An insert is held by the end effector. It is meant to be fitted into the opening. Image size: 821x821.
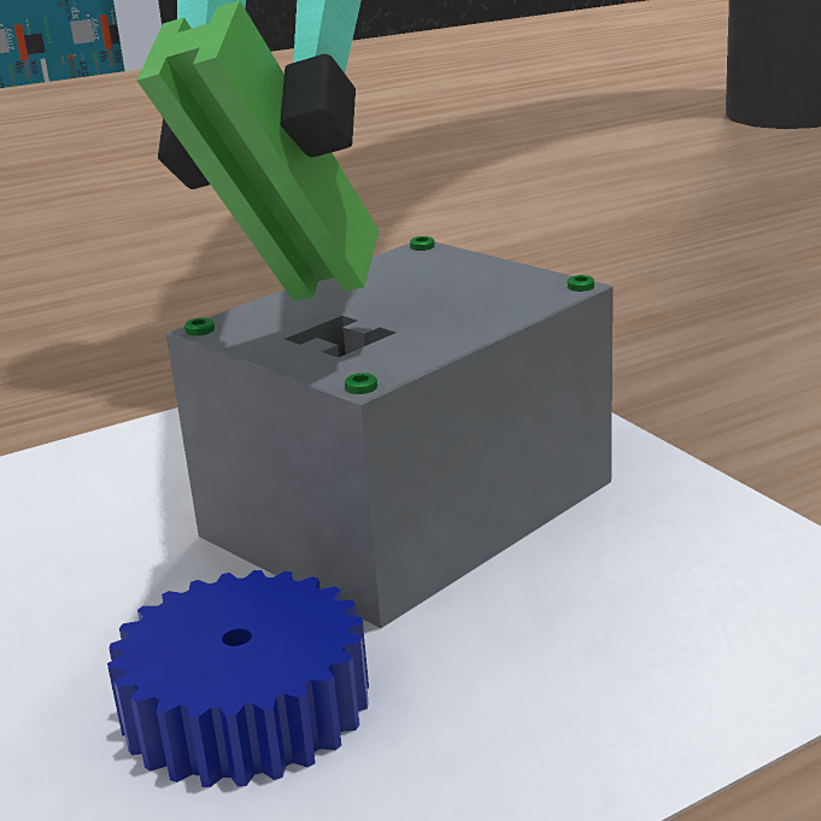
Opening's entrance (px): (340, 335)
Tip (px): (336, 265)
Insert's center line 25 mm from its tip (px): (280, 180)
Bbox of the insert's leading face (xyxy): [294, 232, 378, 299]
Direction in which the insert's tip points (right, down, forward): [0.37, 0.59, 0.72]
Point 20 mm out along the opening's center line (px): (332, 249)
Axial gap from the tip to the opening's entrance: 17 mm
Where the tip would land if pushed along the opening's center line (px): (343, 337)
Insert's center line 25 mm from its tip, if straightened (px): (325, 151)

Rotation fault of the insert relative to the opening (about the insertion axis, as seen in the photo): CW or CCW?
CCW

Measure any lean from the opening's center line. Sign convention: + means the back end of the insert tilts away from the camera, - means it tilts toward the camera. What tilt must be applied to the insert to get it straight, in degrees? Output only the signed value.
+20

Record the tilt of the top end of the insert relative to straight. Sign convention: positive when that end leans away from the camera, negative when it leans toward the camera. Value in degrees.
-20°

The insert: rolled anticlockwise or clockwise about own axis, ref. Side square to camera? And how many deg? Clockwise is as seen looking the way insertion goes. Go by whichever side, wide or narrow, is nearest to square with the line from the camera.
34 degrees clockwise
